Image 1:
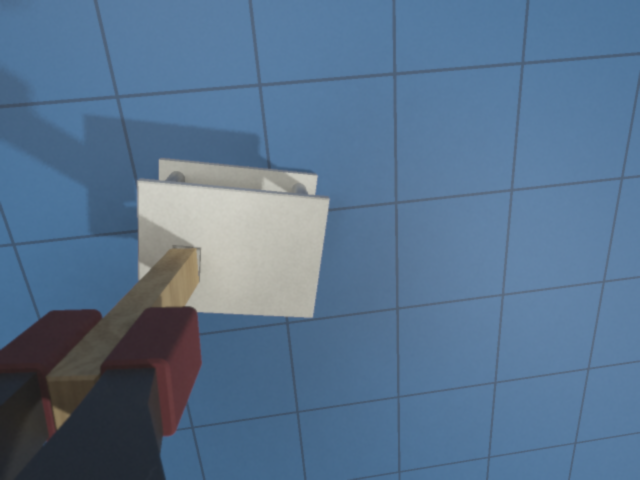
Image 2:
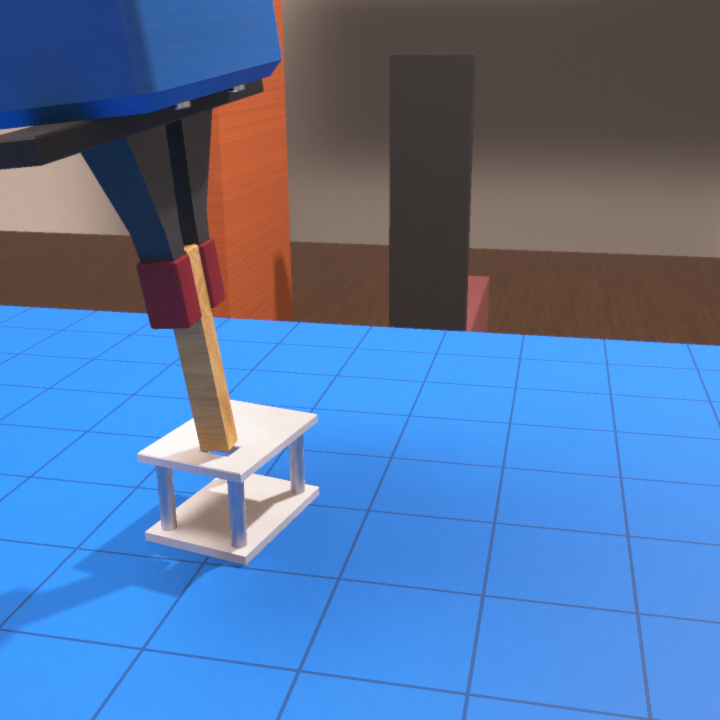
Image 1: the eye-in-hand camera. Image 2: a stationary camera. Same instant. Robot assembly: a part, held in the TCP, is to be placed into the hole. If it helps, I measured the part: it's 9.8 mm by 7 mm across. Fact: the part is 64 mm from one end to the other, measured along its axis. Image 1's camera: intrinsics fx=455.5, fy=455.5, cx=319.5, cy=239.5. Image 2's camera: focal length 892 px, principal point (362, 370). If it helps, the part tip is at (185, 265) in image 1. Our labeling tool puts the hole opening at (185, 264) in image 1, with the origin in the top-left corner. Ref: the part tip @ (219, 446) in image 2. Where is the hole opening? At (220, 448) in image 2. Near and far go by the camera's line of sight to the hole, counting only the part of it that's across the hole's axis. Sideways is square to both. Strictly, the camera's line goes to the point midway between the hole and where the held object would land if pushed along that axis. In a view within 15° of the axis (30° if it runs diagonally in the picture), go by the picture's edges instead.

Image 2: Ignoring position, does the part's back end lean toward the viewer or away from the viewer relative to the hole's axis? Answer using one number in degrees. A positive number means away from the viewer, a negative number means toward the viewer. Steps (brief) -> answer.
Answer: Tip at (219, 446)
30 mm back along its center line: (200, 357)
If it were straight, that would be at (213, 355)
The difference has a component of 0.7 px toward the viewer
At about 1.06 px/mm, that's 0.7 / 1.06 = 0.7 mm
Its back end leans asin(0.7 / 30) = 1° that way, so its tip points away from the viewer
Answer: -1

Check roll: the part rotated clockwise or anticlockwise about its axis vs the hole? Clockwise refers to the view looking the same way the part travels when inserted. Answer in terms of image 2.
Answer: Anticlockwise
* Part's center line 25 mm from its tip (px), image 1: (158, 300)
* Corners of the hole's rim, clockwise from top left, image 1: (172, 246), (199, 248), (198, 281), (171, 279)
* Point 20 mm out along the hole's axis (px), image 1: (173, 298)
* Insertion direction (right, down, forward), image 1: [-0.13, -0.36, 0.93]
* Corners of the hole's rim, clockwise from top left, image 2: (200, 450), (212, 441), (239, 447), (227, 456)
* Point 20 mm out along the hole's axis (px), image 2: (216, 388)
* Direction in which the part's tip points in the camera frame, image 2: [0.13, 0.92, 0.38]
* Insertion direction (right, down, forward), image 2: [0.01, 0.94, 0.34]
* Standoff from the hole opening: 0.9 mm
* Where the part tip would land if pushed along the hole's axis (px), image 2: (219, 448)
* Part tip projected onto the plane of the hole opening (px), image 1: (185, 263)

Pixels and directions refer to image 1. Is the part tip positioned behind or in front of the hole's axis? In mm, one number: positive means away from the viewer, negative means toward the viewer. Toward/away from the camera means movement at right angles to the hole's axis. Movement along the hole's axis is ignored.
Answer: 0.0
